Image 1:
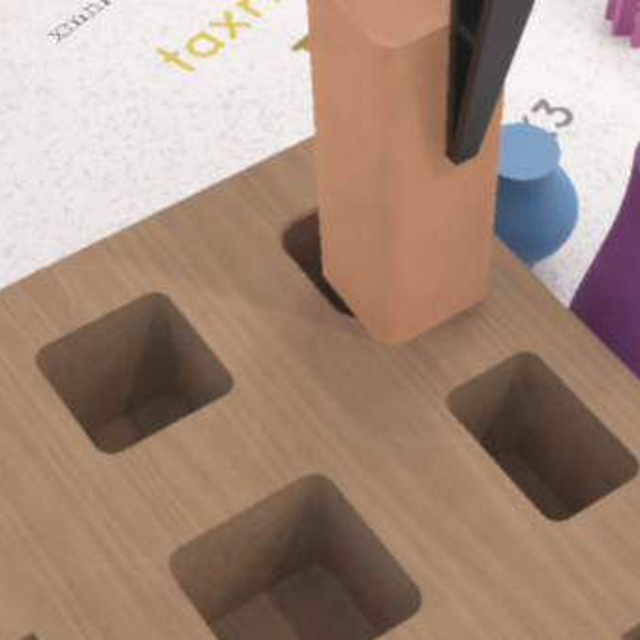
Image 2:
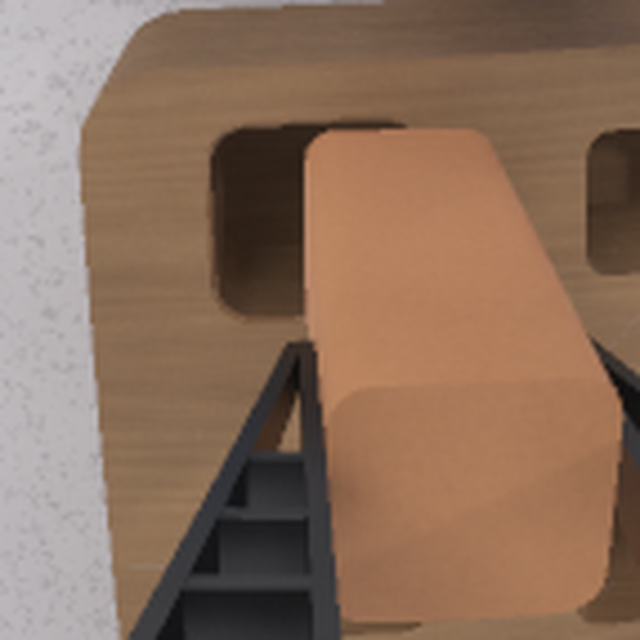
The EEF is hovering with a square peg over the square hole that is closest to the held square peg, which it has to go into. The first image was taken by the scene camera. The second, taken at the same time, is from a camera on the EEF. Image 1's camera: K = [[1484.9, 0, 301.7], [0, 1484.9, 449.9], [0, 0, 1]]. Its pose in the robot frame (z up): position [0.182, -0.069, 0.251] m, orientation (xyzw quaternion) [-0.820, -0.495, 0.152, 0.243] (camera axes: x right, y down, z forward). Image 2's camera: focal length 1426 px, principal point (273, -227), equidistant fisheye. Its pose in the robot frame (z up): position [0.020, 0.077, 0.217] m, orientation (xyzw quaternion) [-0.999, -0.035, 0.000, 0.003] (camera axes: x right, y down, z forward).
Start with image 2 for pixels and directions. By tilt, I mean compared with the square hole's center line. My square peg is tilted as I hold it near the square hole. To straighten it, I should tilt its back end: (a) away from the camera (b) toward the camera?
b

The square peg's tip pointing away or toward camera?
toward

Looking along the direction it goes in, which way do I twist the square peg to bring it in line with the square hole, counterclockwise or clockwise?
Twist it 2° counterclockwise.

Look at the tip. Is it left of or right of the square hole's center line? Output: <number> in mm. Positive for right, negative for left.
+10
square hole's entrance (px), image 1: (368, 246)
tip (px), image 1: (404, 278)
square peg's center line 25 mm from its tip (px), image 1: (405, 183)
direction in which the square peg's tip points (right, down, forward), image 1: [0.05, 0.52, 0.85]
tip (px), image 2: (399, 217)
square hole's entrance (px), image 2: (316, 223)
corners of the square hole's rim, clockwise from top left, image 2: (208, 129), (417, 120), (421, 312), (218, 321)
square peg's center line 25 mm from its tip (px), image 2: (419, 297)
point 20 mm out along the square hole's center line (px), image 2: (321, 277)
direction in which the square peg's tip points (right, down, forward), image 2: [0.00, -0.04, 1.00]
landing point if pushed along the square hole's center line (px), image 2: (398, 215)
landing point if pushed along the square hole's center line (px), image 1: (404, 281)

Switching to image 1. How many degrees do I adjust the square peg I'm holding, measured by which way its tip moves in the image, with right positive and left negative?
-2°

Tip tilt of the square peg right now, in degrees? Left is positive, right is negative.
-2°
